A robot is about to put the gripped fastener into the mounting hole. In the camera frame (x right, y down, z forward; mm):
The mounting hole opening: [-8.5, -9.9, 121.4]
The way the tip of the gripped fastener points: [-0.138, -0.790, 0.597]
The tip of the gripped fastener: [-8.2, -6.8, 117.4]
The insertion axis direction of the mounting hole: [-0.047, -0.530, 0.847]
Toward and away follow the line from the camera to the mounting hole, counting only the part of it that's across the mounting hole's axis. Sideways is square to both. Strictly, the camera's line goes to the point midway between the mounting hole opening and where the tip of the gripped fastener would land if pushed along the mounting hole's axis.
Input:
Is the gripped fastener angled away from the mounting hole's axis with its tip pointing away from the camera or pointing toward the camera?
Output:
Toward

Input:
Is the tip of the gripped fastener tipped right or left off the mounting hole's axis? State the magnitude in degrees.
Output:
Left, 7°

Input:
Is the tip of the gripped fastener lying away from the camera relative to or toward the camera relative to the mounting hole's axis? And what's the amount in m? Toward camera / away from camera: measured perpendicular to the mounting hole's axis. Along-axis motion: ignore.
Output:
Away, 0.0005 m
